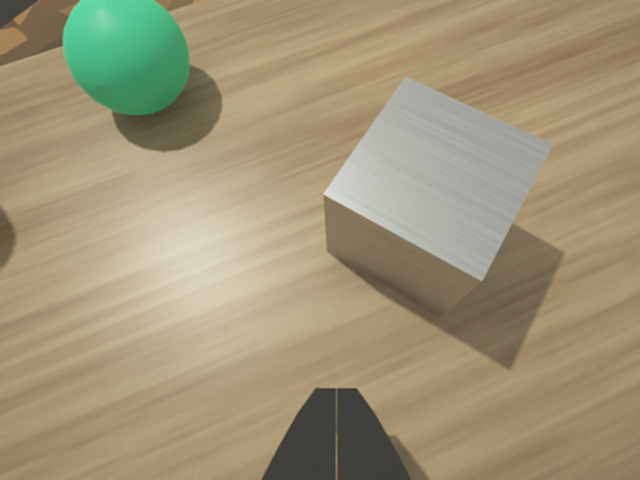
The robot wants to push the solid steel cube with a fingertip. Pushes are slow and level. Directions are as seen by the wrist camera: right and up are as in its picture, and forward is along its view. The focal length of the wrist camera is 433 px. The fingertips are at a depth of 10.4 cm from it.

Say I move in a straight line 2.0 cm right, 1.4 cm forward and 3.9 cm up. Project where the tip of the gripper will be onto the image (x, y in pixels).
(407, 248)

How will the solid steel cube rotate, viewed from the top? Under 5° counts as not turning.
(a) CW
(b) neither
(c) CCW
b
